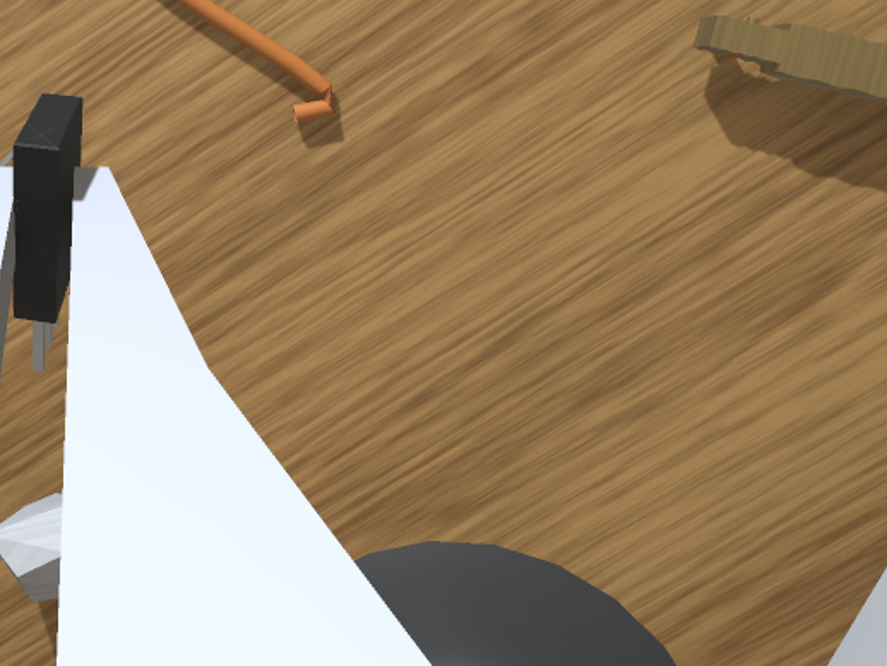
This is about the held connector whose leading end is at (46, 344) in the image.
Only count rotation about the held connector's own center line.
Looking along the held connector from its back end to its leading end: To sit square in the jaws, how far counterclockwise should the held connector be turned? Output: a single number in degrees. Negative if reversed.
+10
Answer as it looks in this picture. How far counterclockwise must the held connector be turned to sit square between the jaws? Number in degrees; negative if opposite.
+10
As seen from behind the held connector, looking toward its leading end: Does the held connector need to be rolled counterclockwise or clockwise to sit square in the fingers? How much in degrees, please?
Counterclockwise, 10°
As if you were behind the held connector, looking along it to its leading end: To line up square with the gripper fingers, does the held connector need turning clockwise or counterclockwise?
Counterclockwise
